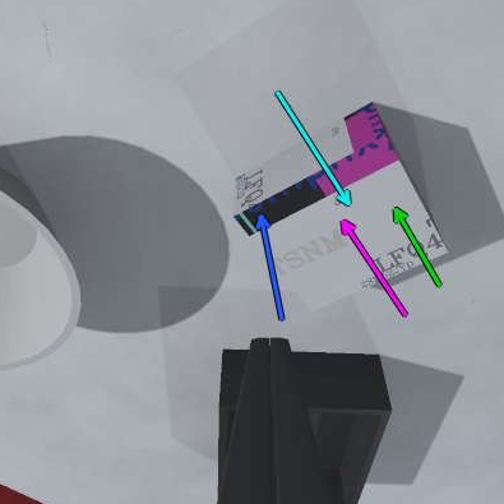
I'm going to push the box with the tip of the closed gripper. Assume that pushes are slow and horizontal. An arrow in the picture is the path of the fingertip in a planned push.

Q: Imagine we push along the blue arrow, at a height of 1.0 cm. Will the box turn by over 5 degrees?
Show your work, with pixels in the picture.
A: The push goes from (281, 318) to (261, 216).
In the picture, it goes mostly up.
The center of mass is at (339, 214). Projected to the push's height, it's at (338, 209).
The push's line passes left of the center of mass.
Pushing up, left of the center of mass, turns it clockwise.
Answer: Yes
